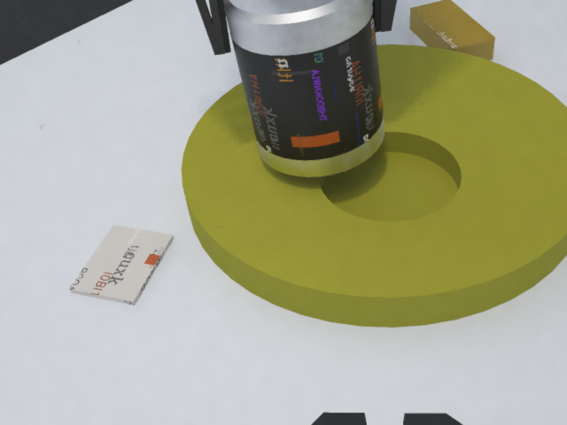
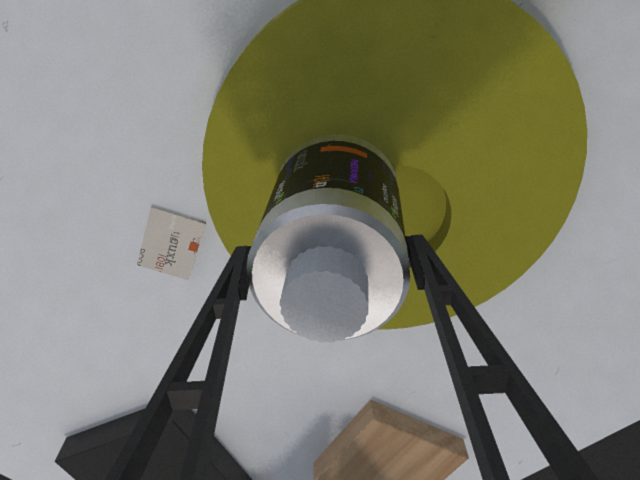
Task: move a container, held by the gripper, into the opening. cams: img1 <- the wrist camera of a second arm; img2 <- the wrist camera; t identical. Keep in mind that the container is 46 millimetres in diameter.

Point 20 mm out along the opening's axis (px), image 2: [396, 247]
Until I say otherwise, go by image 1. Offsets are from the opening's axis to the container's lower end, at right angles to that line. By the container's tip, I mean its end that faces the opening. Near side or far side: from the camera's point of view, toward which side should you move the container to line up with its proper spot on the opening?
Near side
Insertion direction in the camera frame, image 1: [0.08, 0.74, 0.67]
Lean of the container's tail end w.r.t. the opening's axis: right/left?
Left
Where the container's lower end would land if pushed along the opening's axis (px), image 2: [336, 185]
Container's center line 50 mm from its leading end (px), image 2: [329, 260]
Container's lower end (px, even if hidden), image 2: [337, 190]
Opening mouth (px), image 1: [389, 173]
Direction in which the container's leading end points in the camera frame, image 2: [0.09, -0.48, 0.87]
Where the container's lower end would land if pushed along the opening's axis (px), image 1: [322, 151]
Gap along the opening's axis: 5.1 mm
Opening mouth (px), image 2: [390, 221]
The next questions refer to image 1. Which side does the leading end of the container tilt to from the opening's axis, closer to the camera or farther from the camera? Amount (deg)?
0°
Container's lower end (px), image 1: [321, 140]
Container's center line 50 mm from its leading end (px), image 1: [300, 14]
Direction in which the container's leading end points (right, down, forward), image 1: [0.17, 0.74, 0.65]
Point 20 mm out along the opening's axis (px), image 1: [389, 126]
